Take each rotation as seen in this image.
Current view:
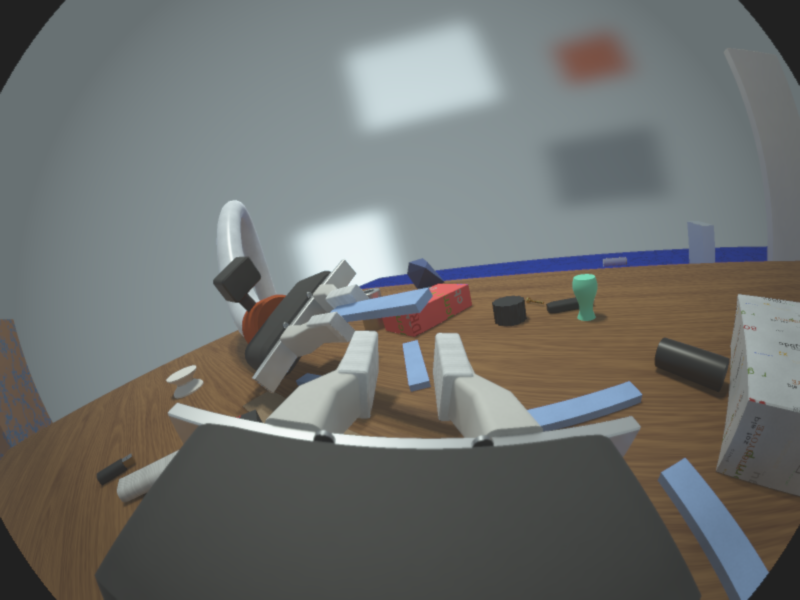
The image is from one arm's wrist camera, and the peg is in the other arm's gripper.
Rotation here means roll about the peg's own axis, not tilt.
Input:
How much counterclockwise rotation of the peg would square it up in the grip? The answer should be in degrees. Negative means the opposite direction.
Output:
+12

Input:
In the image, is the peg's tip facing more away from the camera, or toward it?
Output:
toward
